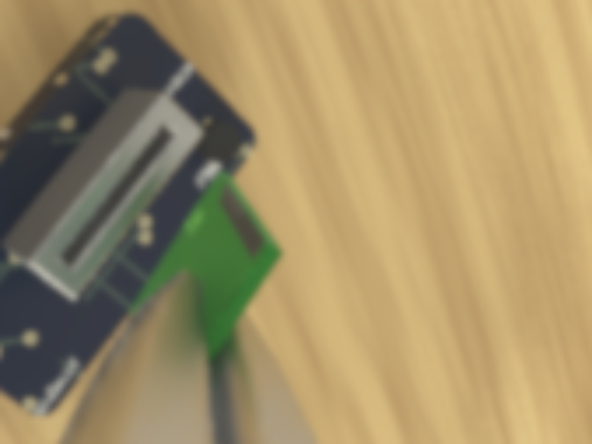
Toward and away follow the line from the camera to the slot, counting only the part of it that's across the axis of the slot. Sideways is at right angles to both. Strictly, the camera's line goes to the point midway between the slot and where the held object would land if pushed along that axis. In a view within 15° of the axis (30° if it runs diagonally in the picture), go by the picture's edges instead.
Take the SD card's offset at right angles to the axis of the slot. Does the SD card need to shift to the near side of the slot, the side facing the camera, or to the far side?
near

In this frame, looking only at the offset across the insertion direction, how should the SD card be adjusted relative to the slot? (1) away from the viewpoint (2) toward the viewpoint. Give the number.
2

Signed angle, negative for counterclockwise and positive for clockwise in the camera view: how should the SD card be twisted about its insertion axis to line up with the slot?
12°

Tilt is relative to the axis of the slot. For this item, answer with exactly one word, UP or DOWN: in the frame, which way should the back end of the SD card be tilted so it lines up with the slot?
UP

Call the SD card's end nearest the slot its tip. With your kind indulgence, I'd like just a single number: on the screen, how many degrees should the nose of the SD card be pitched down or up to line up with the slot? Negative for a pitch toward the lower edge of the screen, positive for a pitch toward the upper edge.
-14°

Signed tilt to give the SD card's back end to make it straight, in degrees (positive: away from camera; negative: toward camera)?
+16°

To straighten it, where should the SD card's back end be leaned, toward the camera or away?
It should be leaned away from the camera.

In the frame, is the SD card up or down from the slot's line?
It's down from the line in the frame.
